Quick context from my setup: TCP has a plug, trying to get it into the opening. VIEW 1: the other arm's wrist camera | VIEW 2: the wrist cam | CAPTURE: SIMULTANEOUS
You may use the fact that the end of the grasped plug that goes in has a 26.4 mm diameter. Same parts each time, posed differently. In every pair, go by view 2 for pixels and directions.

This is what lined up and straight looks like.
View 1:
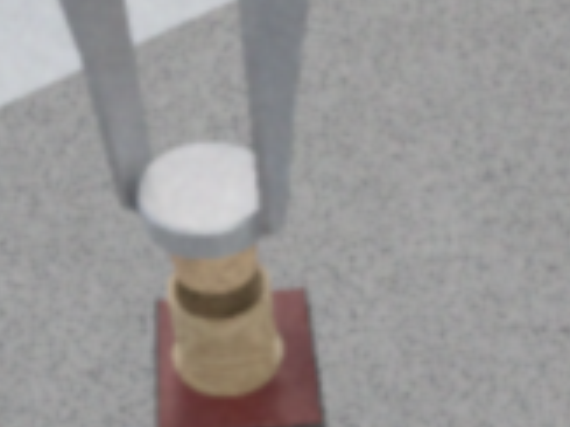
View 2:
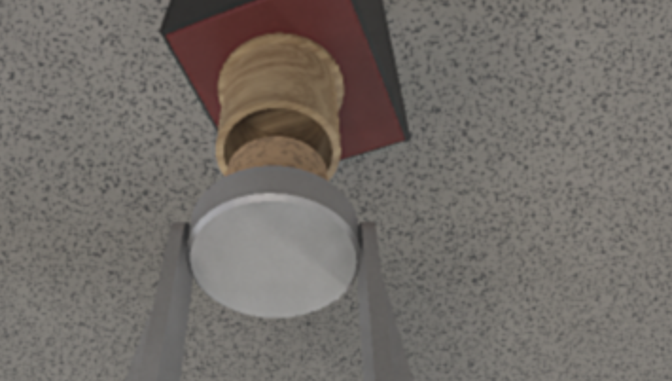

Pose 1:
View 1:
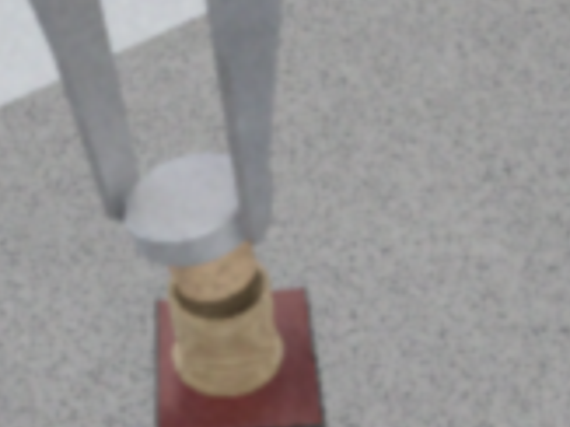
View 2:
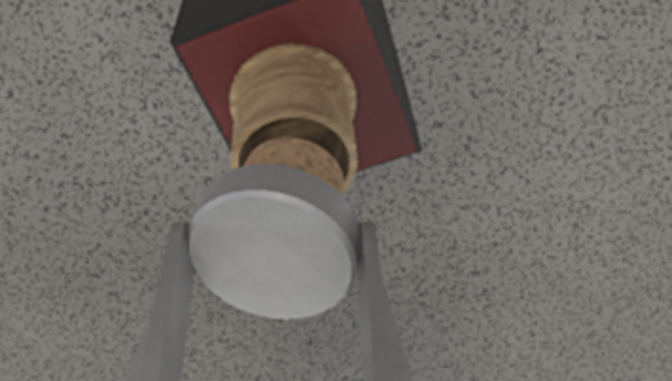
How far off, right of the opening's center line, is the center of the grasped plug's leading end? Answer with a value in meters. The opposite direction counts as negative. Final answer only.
-0.0001
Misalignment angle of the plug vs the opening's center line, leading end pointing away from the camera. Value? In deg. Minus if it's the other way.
0
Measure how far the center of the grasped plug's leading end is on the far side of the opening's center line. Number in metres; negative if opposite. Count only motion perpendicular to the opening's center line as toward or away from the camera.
0.0001
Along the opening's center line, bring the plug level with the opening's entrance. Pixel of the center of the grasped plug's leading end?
[293, 164]

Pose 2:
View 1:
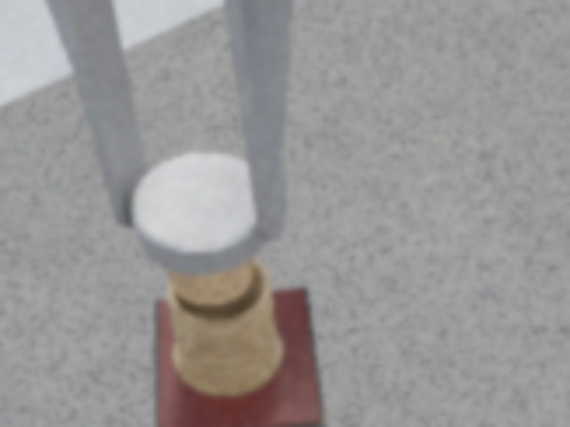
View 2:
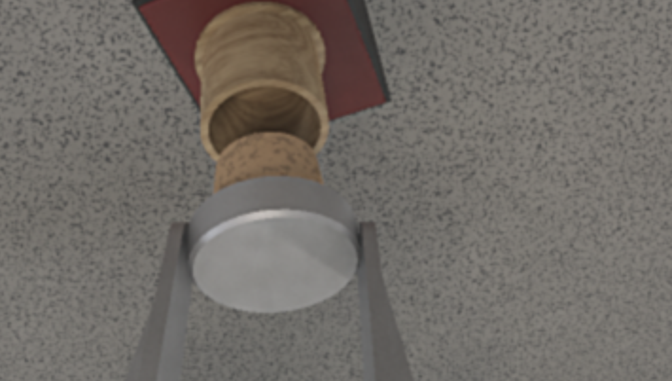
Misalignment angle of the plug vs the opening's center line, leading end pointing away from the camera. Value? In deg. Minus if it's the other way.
-3
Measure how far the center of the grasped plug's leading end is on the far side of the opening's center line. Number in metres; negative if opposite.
0.0039
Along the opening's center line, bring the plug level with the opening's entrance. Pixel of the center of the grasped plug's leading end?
[265, 142]

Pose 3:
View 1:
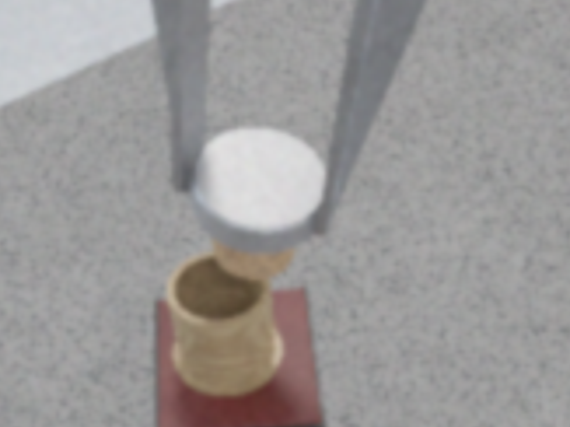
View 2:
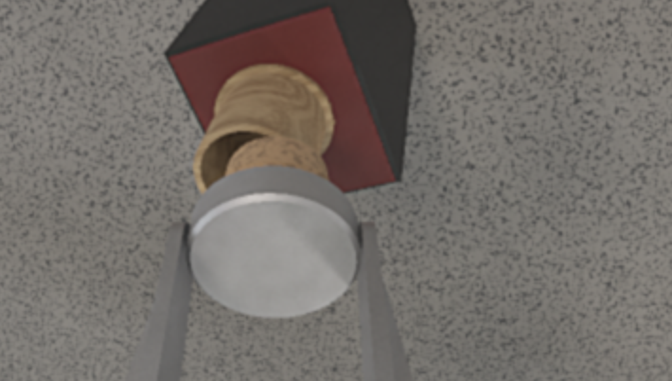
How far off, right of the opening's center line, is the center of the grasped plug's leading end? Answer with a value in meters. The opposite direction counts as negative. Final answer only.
0.0061
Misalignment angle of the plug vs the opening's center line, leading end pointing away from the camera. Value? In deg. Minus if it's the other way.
-1
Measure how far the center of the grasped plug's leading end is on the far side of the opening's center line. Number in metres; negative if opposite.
-0.0105
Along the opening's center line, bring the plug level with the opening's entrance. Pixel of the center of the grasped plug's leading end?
[285, 153]

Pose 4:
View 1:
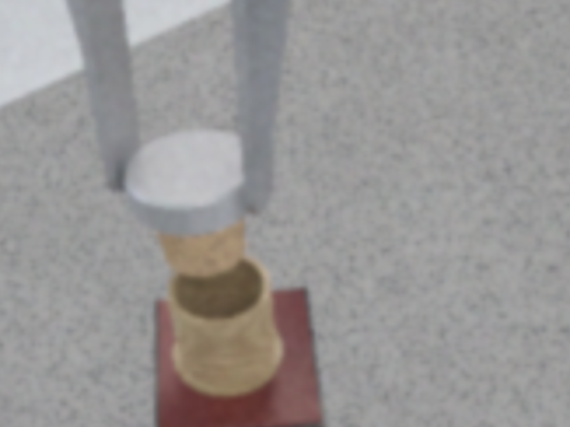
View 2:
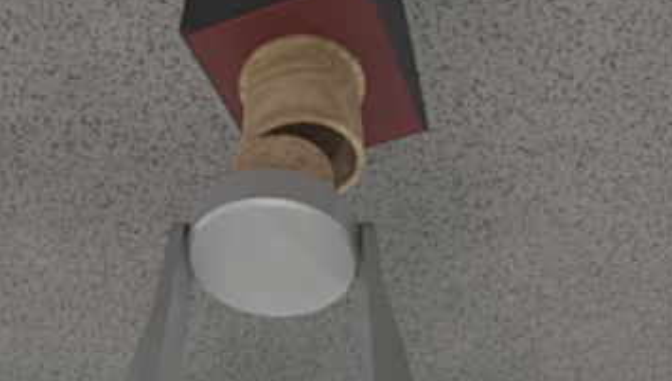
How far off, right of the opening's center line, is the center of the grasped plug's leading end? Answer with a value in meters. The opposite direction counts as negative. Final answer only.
-0.0051
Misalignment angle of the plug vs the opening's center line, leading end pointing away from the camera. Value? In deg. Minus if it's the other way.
5
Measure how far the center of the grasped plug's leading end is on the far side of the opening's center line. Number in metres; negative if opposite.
-0.0048
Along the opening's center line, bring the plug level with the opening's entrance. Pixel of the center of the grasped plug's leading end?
[282, 148]
